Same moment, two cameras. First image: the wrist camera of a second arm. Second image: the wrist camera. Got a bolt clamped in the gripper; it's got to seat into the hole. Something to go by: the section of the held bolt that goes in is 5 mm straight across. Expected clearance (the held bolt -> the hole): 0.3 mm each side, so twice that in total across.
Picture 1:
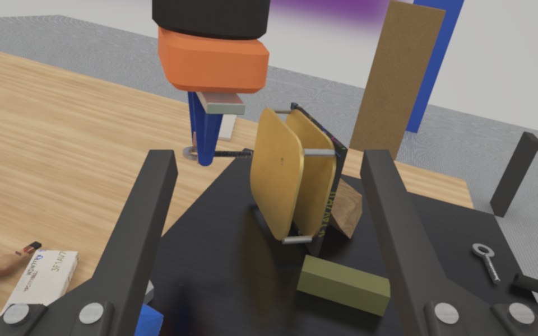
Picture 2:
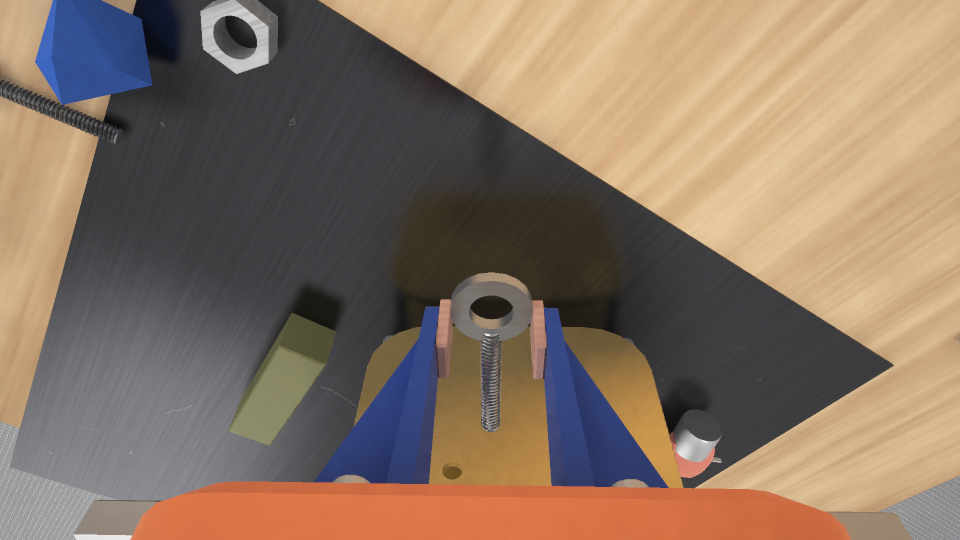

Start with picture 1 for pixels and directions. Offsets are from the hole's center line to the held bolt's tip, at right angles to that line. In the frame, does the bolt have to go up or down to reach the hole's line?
It has to go down in the frame.
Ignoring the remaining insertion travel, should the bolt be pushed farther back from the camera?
No.
